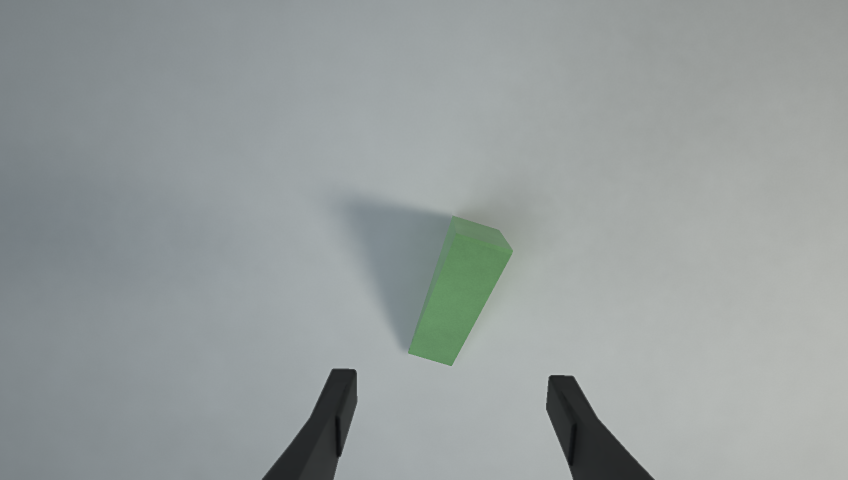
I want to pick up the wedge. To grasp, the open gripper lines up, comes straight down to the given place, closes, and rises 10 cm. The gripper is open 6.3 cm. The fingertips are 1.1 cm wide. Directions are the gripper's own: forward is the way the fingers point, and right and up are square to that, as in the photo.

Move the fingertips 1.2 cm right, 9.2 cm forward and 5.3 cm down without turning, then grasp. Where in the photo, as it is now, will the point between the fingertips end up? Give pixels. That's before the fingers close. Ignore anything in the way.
(464, 383)

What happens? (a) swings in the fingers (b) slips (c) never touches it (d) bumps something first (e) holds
c

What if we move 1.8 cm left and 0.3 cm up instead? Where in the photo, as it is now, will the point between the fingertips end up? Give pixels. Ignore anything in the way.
(396, 378)
